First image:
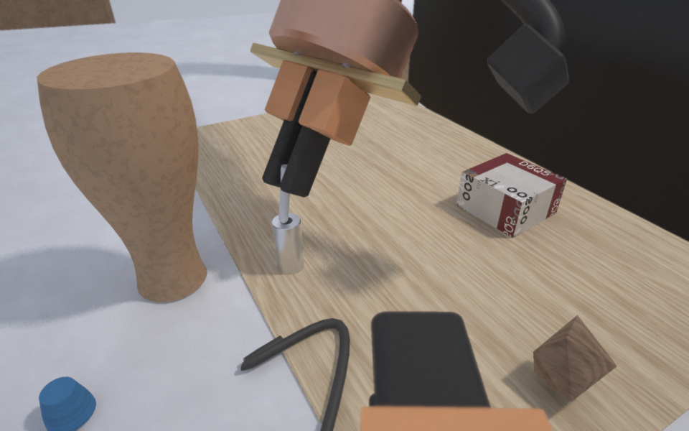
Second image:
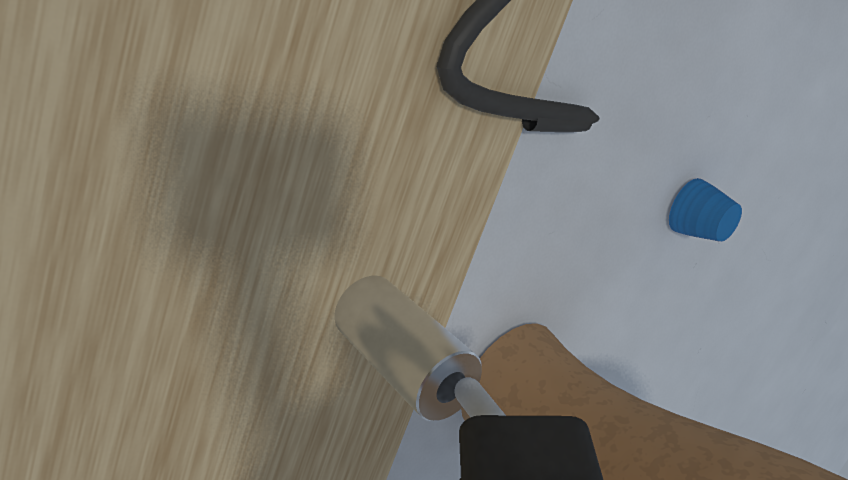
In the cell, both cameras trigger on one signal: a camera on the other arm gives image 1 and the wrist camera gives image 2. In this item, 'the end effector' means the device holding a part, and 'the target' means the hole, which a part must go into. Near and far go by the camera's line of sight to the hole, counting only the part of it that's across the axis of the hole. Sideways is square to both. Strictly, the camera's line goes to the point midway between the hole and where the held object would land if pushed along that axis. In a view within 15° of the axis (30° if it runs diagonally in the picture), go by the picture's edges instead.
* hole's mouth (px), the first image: [286, 220]
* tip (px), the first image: [283, 222]
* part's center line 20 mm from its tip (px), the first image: [284, 191]
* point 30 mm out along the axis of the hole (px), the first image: [281, 176]
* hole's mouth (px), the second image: [451, 387]
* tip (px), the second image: [461, 383]
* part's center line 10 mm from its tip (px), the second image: [485, 413]
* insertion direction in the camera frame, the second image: [-0.57, -0.41, 0.71]
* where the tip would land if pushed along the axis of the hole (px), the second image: [461, 382]
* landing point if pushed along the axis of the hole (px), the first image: [283, 222]
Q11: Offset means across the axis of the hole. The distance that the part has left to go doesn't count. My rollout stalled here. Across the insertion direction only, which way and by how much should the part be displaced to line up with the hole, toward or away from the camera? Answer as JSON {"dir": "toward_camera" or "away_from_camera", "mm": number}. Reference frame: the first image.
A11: {"dir": "away_from_camera", "mm": 1.8}
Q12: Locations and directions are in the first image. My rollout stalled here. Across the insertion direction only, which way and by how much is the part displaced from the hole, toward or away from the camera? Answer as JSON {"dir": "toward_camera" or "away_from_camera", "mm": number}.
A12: {"dir": "toward_camera", "mm": 1.8}
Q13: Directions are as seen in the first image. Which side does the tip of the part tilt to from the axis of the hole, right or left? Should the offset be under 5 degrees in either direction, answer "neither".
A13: left
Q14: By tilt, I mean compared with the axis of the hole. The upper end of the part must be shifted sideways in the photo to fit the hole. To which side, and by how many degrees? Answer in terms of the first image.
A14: Left, 8°
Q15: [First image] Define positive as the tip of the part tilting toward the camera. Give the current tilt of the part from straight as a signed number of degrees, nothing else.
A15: 6
